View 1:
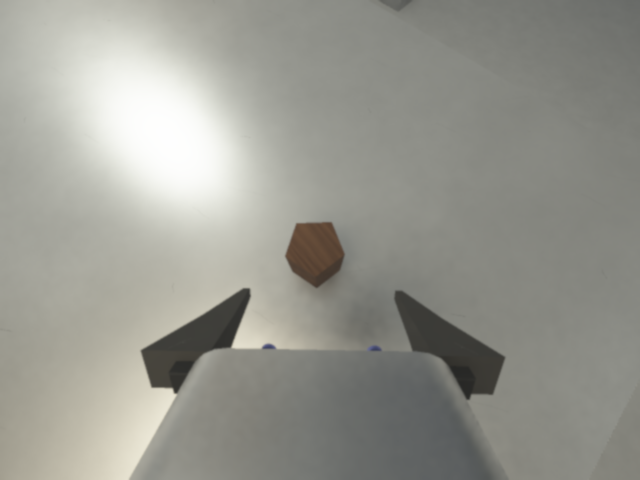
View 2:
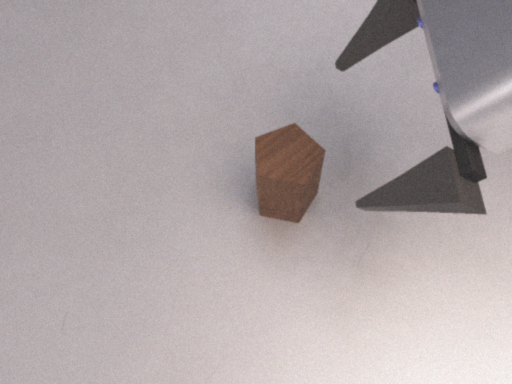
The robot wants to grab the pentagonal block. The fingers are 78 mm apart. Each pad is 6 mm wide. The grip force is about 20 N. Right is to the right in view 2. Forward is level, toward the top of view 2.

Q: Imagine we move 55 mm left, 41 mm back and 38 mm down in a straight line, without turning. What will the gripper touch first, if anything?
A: The pentagonal block
